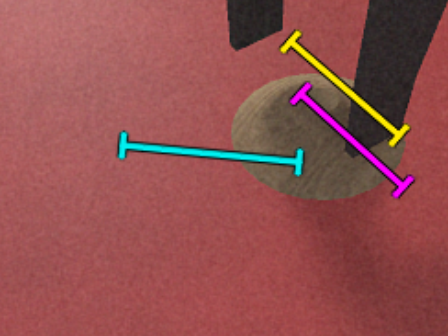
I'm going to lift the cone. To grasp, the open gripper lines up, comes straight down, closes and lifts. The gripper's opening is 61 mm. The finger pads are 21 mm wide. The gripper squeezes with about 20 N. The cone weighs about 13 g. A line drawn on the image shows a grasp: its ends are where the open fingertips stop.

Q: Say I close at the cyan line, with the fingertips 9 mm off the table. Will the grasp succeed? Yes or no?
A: No
